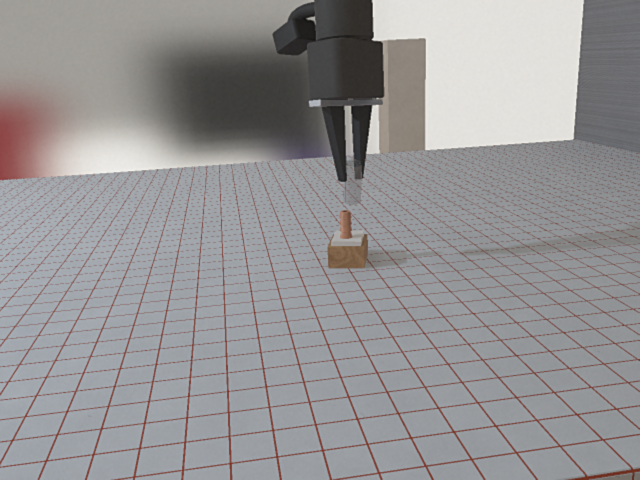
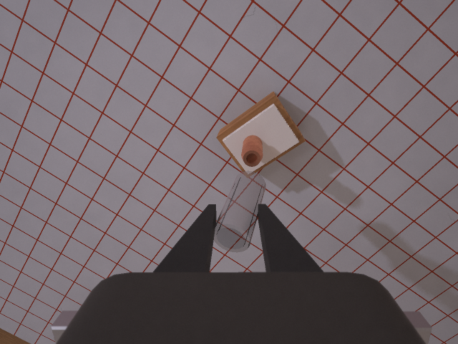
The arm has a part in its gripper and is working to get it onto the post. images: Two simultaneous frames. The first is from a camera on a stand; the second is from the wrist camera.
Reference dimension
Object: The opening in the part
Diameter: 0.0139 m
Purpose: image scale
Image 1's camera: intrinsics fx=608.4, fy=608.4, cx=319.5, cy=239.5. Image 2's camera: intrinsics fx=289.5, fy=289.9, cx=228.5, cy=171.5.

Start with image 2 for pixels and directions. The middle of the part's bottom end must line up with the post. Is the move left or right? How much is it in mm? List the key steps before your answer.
Leading end at [250, 184], post at [251, 158]
Gap along the axis ≈ 12.7 mm
Pushed straight on, it lands at [250, 175]
Its miss has a component of 0.3 px left
Scale that way ≈ 1.65 px/mm
Offset = 0.3 / 1.65 = 0.2 mm
So: right, 0.2 mm
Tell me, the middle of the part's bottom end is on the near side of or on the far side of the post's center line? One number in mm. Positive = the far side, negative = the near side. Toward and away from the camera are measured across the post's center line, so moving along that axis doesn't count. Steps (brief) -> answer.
Image 2: leading end at [250, 184], post at [251, 158]
Image 1: leading end at [352, 200], post at [345, 211]
Let g be the gap along the axis, d the offset away from image 2's camera, and s the offset to the right in image 2
s ≈ -0.2 mm
In image 2 it looks 14.5 mm out along the axis: 0.34 g + 0.94 d = 14.5
In image 1 it looks 10.5 mm out along the axis: 0.97 g - 0.17 d + 0.17 s = 10.5
Solving: g = 12.8 mm, d = 10.8 mm
So: 10.8
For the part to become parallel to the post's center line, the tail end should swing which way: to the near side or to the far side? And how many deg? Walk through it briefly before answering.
Leading end at [250, 184]
30 mm back along its center line: [237, 219]
If it were straight, that would be at [248, 210]
The difference has a component of 11.3 px to the far side
At about 1.78 px/mm, that's 11.3 / 1.78 = 6.3 mm
Its tail end leans asin(6.3 / 30) = 12° that way, so its leading end points to the near side
So: near side, 12°
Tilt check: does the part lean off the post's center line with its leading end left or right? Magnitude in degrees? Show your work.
Leading end at [250, 184]
30 mm back along its center line: [237, 219]
If it were straight, that would be at [248, 210]
The difference has a component of 10.9 px left
At about 2.06 px/mm, that's 10.9 / 2.06 = 5.3 mm
Its tail end leans asin(5.3 / 30) = 10° that way, so its leading end points right
So: right, 10°
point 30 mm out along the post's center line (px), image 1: [344, 183]
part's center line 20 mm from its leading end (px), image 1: [352, 183]
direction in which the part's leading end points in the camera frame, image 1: [0.03, 0.84, 0.54]
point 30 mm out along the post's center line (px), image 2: [250, 179]
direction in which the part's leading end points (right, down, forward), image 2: [0.27, -0.55, 0.79]
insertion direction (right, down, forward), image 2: [0.09, -0.38, 0.92]
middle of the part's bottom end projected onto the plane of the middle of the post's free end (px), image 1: [352, 212]
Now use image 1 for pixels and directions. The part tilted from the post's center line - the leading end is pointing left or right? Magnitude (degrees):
left, 2°
